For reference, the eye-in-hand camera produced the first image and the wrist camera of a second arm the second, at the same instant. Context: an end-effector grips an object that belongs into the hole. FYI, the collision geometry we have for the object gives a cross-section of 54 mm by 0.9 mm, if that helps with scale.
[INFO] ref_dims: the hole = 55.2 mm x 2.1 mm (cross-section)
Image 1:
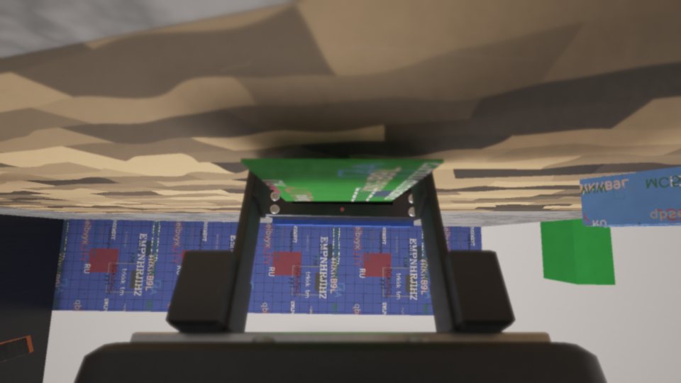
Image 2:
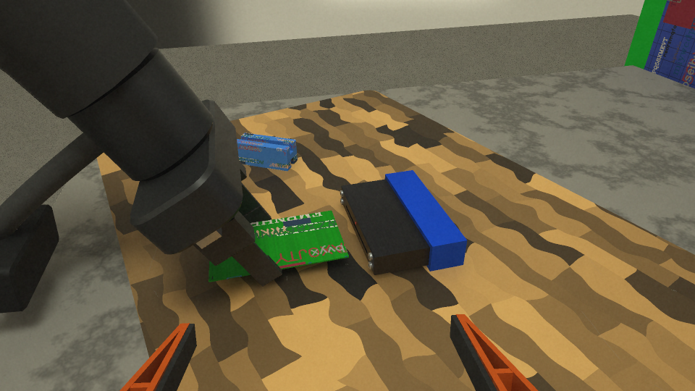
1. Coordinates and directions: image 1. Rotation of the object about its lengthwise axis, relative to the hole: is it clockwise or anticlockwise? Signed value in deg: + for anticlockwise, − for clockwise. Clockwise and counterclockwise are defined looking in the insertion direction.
+1.0
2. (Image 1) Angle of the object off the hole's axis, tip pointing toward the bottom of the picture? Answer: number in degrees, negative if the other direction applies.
+0.5
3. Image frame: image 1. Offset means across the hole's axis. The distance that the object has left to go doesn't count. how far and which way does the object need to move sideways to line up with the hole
2 mm right
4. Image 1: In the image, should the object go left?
No
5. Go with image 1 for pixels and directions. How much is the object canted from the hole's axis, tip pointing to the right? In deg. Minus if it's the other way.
-0.9
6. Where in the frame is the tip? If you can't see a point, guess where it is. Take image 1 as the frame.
(338, 200)
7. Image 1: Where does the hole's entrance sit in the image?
(342, 202)
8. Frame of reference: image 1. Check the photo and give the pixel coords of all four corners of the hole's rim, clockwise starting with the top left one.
(292, 199), (392, 201), (392, 205), (292, 203)
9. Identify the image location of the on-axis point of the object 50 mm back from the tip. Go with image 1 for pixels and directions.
(340, 183)
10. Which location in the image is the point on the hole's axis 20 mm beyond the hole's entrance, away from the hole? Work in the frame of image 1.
(342, 197)
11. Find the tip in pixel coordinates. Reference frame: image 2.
(339, 232)
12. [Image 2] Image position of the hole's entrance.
(355, 227)
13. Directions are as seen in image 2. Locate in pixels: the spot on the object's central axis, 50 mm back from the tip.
(265, 244)
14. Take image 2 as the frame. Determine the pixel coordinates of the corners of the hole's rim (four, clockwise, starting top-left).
(346, 205), (367, 251), (367, 254), (346, 207)
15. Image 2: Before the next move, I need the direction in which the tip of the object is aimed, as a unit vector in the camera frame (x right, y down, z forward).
[0.97, -0.14, 0.18]
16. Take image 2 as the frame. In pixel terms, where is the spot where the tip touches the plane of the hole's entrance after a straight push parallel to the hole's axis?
(356, 229)
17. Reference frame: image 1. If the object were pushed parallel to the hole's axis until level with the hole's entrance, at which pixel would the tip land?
(338, 202)
